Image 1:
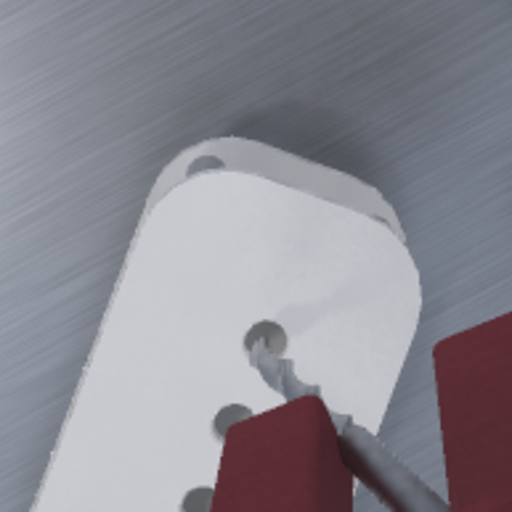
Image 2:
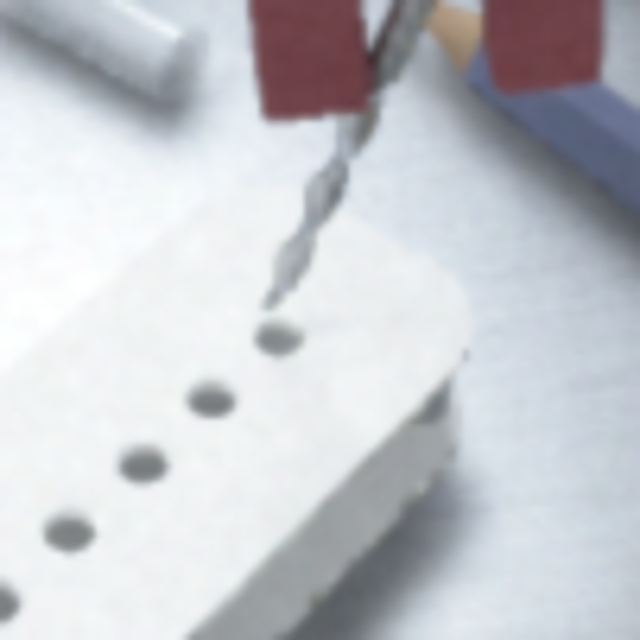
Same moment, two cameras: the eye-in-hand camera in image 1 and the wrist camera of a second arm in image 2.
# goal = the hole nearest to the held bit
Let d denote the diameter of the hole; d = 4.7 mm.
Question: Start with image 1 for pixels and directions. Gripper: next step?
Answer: Tilt the held bit's tail end 16 degrees left and 6 degrees farther from the camera, pivoting on its leading end. Shift the held bit 1 mm right and 1 mm farther from the camera. Then slide it straight in.
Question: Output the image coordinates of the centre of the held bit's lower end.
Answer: (258, 350)
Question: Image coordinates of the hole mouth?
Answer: (266, 343)
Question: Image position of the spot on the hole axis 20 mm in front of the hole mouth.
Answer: (268, 431)
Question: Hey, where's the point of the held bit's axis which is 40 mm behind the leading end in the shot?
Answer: (406, 497)
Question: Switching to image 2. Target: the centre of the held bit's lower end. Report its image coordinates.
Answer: (272, 301)
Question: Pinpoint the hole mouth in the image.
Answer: (278, 335)
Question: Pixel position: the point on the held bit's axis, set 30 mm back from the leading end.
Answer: (386, 59)
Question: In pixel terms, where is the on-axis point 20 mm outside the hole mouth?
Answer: (282, 177)
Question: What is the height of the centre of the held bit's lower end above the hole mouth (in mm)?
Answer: 4 mm
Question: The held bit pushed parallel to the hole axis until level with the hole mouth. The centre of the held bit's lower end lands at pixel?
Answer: (272, 328)
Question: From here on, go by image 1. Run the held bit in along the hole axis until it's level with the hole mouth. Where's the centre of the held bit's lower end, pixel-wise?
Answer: (258, 337)
